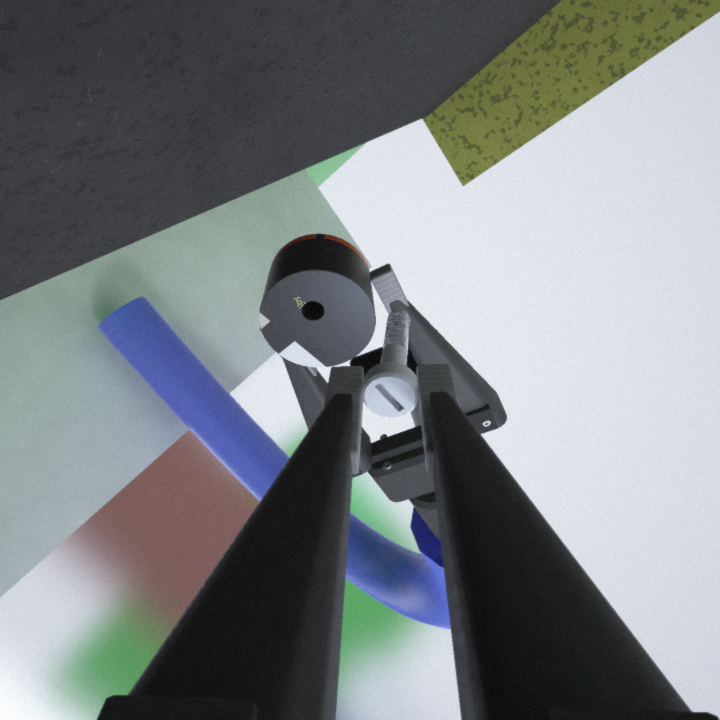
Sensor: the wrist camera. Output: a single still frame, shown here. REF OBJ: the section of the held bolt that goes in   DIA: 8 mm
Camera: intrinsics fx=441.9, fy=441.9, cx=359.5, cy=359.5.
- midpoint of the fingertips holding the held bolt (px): (390, 374)
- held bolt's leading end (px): (398, 319)
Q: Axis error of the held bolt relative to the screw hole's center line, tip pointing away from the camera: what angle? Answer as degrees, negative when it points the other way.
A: 6
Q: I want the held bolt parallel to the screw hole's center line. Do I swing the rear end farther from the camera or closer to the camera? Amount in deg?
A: farther, 6°
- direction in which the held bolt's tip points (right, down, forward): [0.12, -0.54, 0.84]
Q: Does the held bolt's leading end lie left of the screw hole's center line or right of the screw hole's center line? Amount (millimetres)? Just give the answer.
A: right, 30.9 mm
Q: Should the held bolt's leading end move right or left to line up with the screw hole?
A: left
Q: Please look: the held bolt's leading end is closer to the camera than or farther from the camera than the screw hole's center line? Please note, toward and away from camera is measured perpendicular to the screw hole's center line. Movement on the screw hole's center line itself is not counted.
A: closer
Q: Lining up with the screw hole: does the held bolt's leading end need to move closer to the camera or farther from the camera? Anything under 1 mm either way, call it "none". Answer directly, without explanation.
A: farther
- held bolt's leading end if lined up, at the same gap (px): (311, 328)
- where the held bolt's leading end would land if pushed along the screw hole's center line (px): (395, 302)
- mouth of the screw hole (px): (313, 311)
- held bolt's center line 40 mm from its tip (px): (391, 385)
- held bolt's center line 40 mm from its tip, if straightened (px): (414, 396)
